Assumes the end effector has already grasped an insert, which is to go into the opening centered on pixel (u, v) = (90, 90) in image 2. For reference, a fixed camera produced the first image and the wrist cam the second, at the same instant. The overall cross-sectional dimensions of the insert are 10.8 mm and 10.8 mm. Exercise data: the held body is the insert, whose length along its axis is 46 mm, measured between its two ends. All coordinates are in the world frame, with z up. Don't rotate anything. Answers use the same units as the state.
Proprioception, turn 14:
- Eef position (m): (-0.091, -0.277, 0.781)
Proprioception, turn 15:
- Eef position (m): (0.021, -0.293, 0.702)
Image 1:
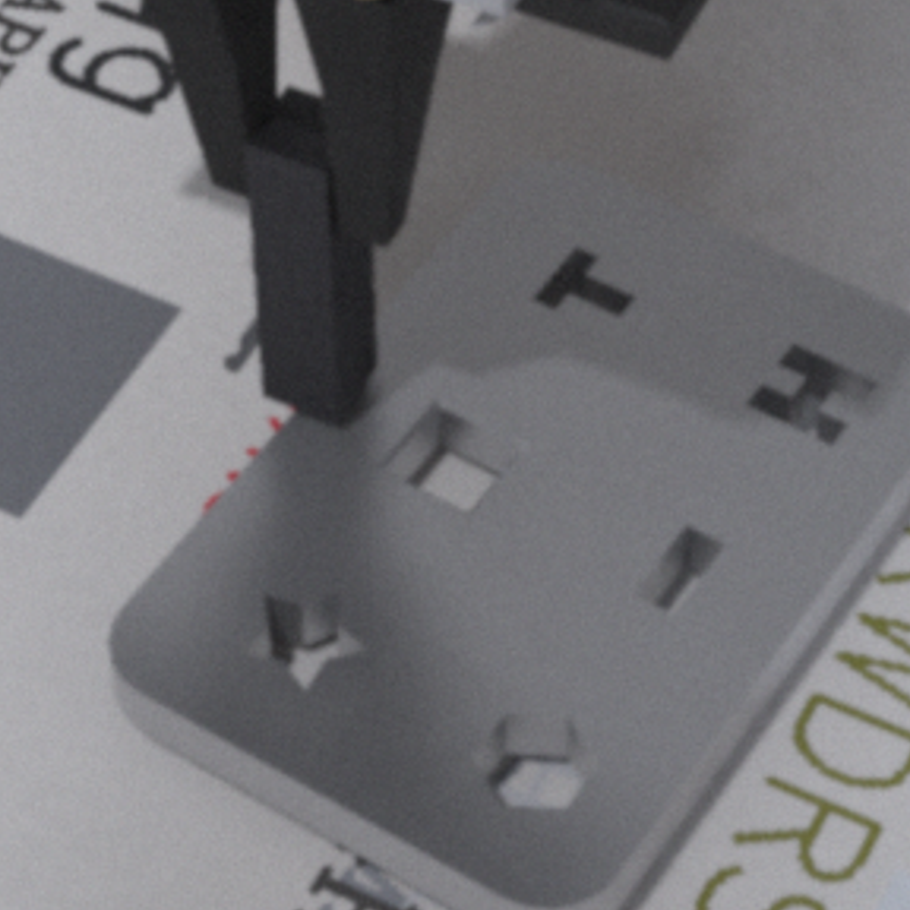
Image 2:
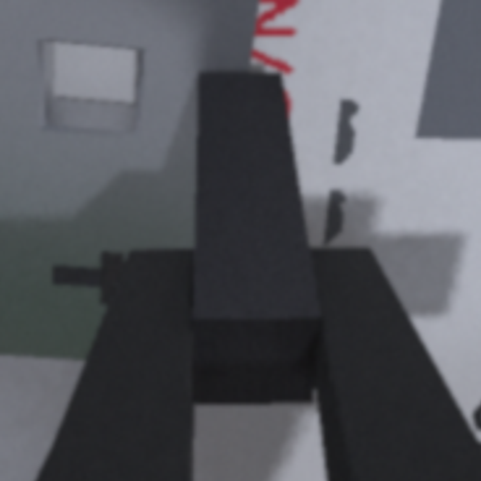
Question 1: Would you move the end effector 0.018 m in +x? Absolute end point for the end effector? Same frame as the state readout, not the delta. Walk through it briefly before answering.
Now at (0.021, -0.293, 0.702)
Move by (0.018, 0.000, 0.000)
x: 0.021 + 0.018 = 0.039
y: -0.293 + 0.000 = -0.293
z: 0.702 + 0.000 = 0.702
Answer: (0.039, -0.293, 0.702)
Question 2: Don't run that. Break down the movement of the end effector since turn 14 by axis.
(0.112, -0.016, -0.079)
